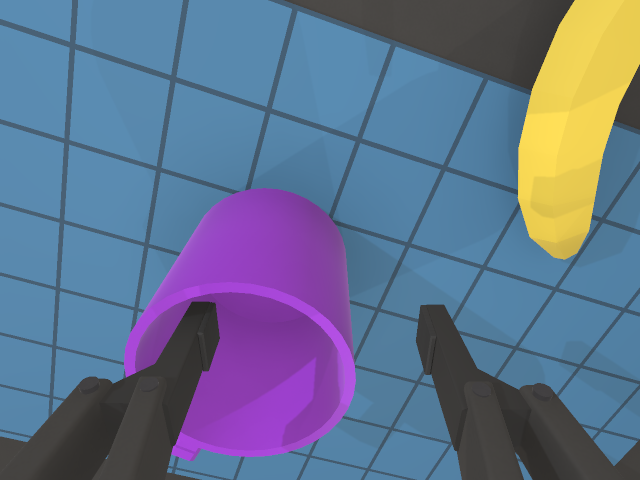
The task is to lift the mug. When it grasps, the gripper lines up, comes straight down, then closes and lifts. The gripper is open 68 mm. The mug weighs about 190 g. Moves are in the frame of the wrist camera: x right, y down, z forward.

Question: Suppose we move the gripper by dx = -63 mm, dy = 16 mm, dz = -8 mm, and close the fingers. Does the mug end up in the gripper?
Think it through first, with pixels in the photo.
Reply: Open fingertips: (17, 375) and (227, 378)
Their height above the table: 82 mm
Way in: clear.
Between the pads: nothing. They close 3 mm short of it.
Answer: No

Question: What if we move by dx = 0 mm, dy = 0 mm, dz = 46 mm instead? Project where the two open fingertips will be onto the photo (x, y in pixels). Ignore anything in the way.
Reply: (241, 301) and (394, 303)

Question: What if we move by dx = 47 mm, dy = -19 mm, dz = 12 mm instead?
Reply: (352, 262) and (537, 265)
